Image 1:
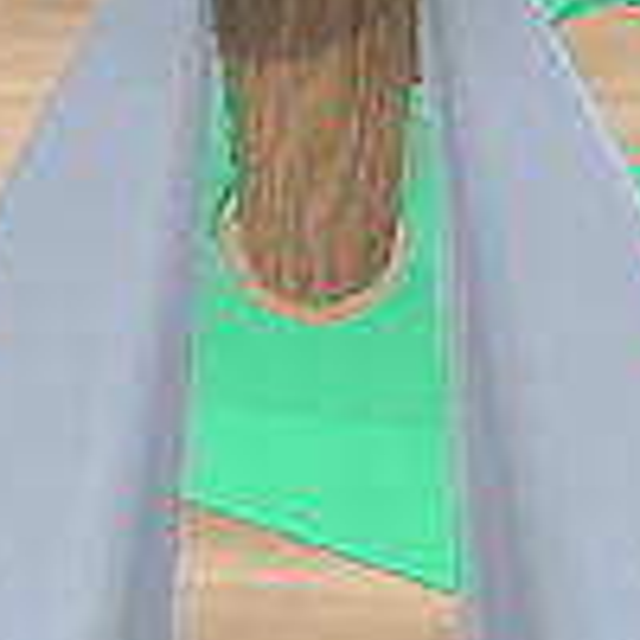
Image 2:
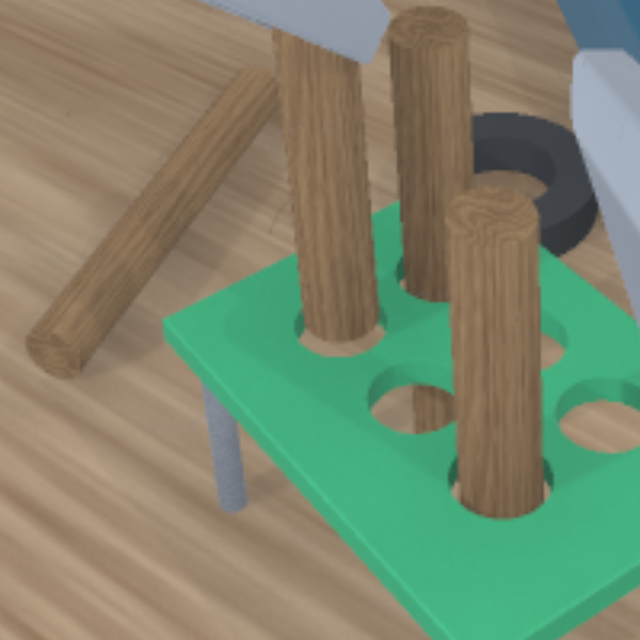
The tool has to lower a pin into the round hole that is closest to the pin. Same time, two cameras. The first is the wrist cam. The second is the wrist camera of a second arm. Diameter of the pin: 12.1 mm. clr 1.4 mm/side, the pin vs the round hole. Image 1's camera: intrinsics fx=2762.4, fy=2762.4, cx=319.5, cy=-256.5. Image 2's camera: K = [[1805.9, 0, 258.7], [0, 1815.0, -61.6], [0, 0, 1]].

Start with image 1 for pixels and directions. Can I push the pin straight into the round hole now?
Yes. It's lined up and straight, so guide it straight in.
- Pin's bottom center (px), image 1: [317, 227]
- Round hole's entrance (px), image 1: [309, 229]
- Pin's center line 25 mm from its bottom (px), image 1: [317, 141]
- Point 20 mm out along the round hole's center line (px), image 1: [308, 162]
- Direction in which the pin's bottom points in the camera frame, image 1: [0.00, 0.40, 0.92]
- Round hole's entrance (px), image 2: [341, 323]
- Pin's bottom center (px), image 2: [341, 315]
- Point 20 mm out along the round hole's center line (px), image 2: [331, 226]
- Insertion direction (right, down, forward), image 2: [0.09, 0.86, 0.51]
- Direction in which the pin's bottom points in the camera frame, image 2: [0.10, 0.86, 0.51]
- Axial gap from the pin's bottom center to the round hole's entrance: 2.5 mm
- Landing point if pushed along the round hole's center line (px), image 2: [342, 327]
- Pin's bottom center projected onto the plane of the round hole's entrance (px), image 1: [317, 235]
